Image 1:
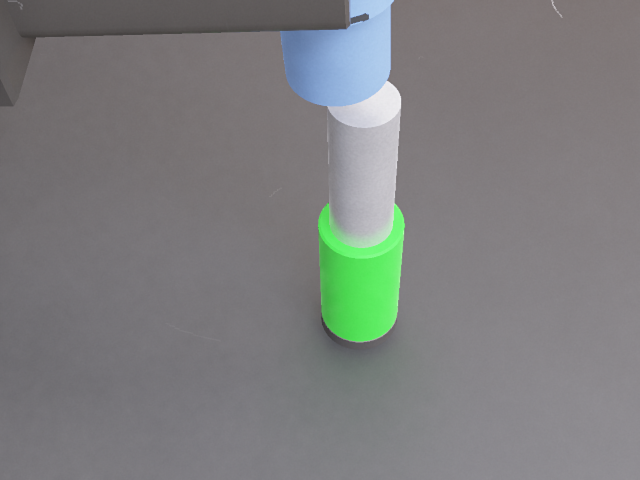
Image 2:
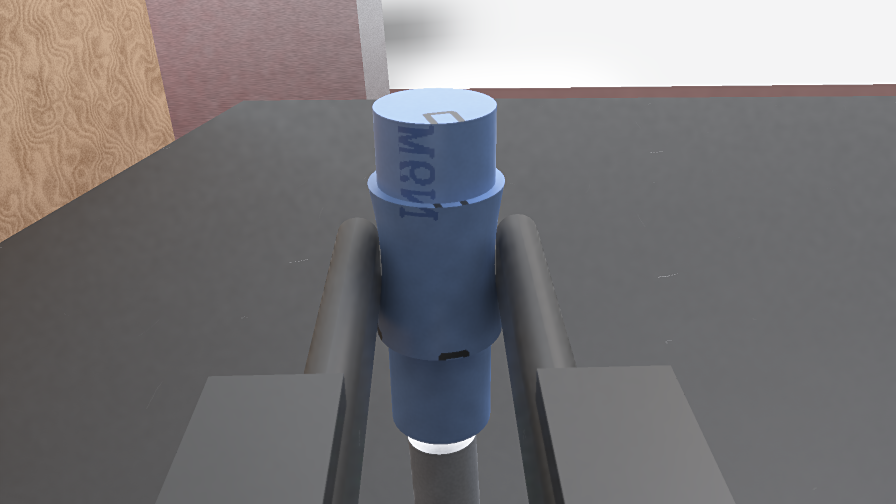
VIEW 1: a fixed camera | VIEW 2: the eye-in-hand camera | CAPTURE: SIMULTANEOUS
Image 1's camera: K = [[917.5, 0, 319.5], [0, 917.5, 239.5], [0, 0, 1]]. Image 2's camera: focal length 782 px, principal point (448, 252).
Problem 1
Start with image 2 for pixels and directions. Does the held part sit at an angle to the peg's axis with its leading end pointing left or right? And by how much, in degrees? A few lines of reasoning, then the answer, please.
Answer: Leading end at (441, 412)
50 mm back along its center line: (437, 221)
If it were straight, that would be at (426, 217)
The difference has a component of 10.4 px right
At about 4.79 px/mm, that's 10.4 / 4.79 = 2.2 mm
Its tail end leans asin(2.2 / 50) = 3° that way, so its leading end points left
Answer: Left, 3 degrees
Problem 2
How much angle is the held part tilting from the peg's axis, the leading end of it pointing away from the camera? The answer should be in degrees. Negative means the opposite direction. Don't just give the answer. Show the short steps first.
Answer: If it were straight, the held part would be seen about 53° from end-on
It's seen about 51° from end-on
Its tail end leans 53 - 51 = 2° towards the camera, so its leading end points away from the camera
Answer: 2
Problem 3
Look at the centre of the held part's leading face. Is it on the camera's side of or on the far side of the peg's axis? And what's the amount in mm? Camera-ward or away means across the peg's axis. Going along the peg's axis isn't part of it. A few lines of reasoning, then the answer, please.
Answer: Image 2: leading end at (441, 412), peg at (441, 431)
Image 1: leading end at (337, 68), peg at (363, 100)
Let g be the gap along the axis, d the offset away from image 2's camera, and s the offset to the right in image 2
s ≈ 0.2 mm
In image 2 it looks 4.5 mm out along the axis: 0.79 g + 0.61 d = 4.5
In image 1 it looks -5.9 mm across the axis (right is positive): 1.0 d + 0.05 s = -5.9
Solving: g = 10.3 mm, d = -5.9 mm
Answer: Camera's side, 5.9 mm
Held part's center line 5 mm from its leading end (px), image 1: (336, 51)
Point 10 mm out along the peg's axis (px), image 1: (364, 68)
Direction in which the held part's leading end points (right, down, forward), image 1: [0.06, 0.56, 0.82]
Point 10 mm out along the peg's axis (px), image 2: (439, 398)
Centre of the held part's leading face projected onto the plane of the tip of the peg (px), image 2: (444, 447)
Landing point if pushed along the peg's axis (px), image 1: (338, 102)
